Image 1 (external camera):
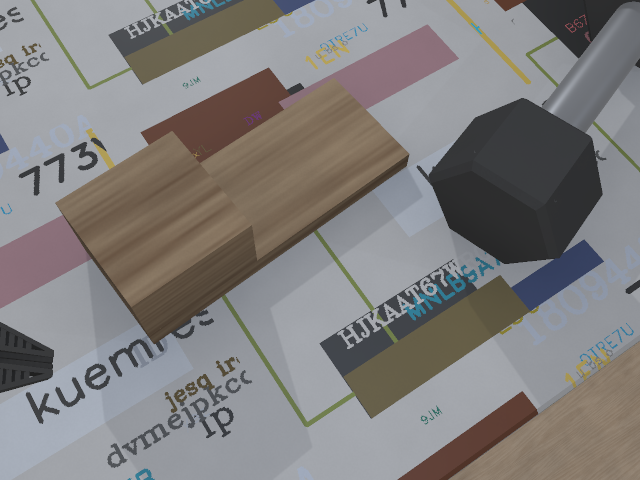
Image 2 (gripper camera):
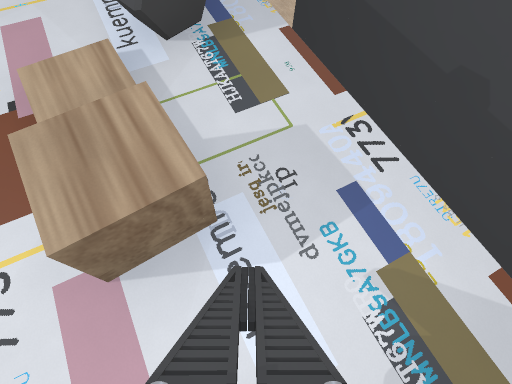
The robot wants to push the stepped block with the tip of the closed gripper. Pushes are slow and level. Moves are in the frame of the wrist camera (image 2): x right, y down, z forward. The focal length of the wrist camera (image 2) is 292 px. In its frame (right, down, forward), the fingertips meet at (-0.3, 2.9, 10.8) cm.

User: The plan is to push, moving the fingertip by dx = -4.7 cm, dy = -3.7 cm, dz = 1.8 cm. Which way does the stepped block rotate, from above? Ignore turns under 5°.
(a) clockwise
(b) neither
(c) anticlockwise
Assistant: b
